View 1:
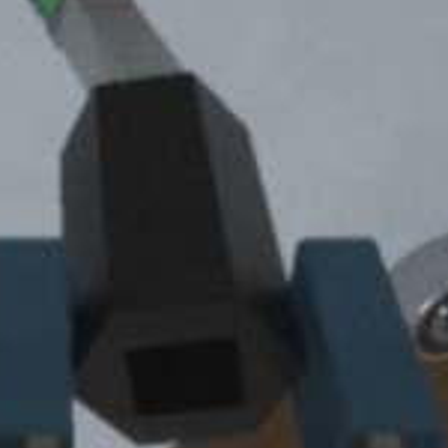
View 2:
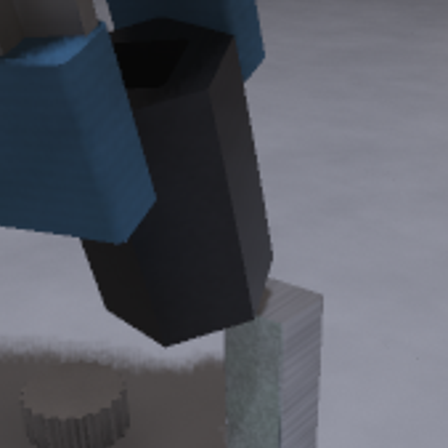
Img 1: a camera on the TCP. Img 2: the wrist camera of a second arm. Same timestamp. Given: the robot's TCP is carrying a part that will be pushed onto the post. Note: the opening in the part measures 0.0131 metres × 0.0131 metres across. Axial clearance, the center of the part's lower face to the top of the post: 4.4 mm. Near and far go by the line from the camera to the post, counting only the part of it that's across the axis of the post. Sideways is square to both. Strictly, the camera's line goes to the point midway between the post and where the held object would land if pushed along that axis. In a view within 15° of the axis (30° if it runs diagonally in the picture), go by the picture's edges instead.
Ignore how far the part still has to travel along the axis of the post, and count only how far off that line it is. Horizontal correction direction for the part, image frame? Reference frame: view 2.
right
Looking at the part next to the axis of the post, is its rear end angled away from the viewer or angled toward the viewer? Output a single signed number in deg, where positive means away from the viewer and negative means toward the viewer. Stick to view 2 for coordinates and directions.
-16.6
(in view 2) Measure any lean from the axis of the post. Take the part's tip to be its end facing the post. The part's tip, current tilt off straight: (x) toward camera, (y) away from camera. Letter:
y
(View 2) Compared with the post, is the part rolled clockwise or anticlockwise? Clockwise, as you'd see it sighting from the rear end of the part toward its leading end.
anticlockwise
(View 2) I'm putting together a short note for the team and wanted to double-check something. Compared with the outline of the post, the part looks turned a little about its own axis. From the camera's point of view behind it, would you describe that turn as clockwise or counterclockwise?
Counterclockwise
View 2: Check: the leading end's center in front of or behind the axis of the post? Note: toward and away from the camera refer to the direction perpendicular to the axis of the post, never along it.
in front
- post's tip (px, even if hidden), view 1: x=187, y=162
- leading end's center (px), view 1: x=152, y=140
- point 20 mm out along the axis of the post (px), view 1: x=245, y=252
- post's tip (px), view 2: x=273, y=298
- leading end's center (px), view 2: x=190, y=284
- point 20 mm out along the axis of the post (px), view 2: x=272, y=186
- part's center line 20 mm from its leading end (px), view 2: x=164, y=186
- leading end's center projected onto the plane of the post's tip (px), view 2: x=191, y=308
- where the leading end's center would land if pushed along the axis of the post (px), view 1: x=141, y=121
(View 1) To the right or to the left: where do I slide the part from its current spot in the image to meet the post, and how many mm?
To the right, 2.6 mm
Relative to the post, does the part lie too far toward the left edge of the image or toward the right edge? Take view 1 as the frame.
It lies too far toward the left edge.
